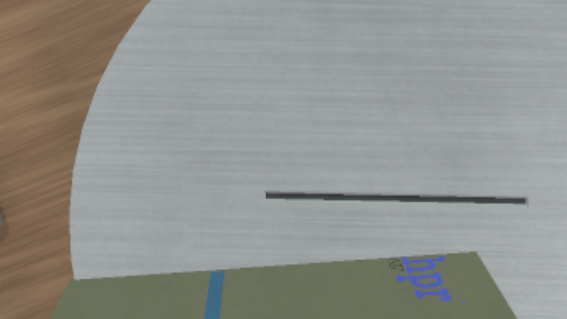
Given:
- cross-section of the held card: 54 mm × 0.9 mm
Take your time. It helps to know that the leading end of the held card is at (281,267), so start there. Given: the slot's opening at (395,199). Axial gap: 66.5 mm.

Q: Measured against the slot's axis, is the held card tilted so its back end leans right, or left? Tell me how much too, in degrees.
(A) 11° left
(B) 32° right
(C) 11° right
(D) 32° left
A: C
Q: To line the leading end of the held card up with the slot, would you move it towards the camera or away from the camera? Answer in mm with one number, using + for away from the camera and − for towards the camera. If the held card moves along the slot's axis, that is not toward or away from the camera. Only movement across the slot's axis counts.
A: +9
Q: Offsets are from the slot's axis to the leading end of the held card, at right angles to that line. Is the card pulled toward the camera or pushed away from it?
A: pulled
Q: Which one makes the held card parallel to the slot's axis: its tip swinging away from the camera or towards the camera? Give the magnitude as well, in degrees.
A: Towards, 4°
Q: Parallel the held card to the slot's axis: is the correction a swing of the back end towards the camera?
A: No
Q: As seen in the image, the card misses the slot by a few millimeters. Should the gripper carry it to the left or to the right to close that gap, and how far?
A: To the right, 15 mm
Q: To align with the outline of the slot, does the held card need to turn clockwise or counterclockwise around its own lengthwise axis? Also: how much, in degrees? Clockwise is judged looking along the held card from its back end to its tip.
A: Clockwise, 1°
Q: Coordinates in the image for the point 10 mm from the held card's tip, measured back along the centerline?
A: (283,299)
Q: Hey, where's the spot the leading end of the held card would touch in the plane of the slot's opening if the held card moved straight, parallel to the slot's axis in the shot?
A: (339,138)
